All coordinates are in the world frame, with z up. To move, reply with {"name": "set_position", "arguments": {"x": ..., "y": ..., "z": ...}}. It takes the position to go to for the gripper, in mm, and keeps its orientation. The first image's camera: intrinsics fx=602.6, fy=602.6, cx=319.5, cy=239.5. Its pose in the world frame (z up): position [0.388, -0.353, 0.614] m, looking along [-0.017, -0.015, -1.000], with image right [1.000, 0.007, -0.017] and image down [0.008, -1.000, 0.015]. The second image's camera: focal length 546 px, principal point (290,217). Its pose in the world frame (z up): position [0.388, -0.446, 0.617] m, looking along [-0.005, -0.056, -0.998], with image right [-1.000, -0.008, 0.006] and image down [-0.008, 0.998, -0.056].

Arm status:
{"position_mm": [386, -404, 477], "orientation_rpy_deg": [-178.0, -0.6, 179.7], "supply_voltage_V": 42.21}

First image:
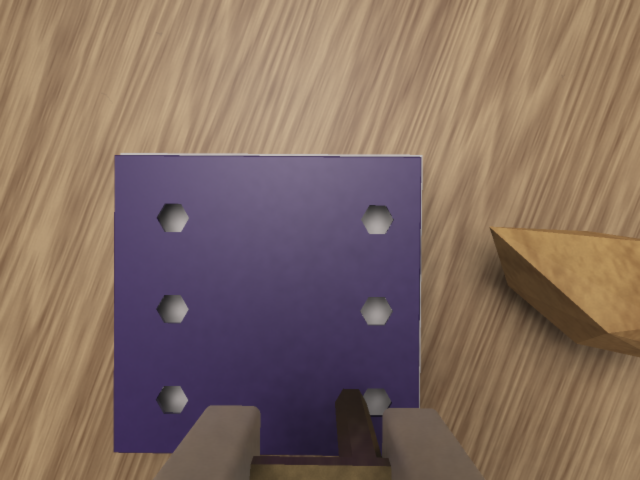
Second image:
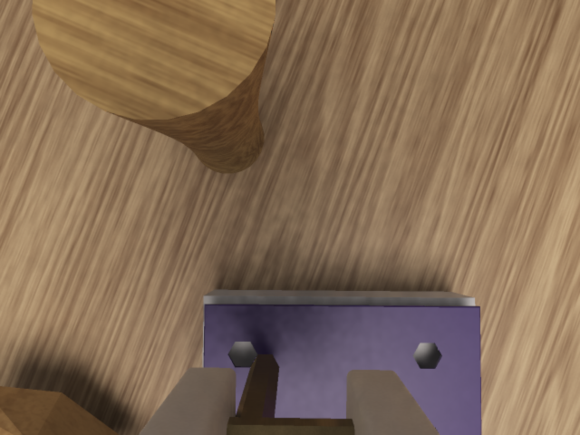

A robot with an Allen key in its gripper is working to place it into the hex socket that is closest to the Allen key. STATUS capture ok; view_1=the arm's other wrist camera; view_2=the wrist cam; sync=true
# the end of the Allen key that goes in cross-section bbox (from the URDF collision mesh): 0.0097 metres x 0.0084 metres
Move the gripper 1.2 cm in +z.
{"name": "set_position", "arguments": {"x": 386, "y": -404, "z": 489}}
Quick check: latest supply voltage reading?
42.21 V
